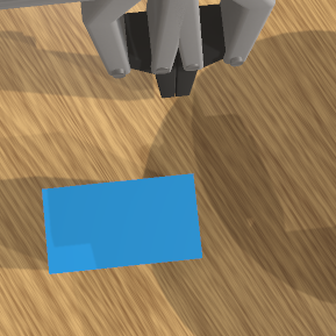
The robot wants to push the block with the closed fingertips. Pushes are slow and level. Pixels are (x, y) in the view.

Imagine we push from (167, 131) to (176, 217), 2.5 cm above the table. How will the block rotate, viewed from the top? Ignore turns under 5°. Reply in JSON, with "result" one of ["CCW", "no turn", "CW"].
{"result": "CW"}
